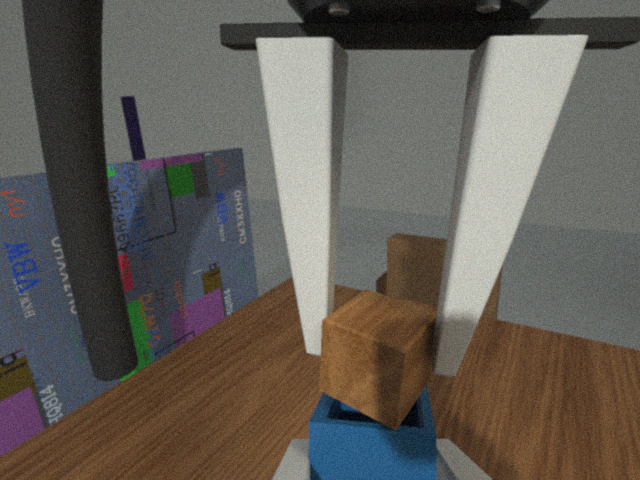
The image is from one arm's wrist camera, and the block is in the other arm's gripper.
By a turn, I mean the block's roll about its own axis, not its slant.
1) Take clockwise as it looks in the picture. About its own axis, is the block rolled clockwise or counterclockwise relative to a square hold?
clockwise
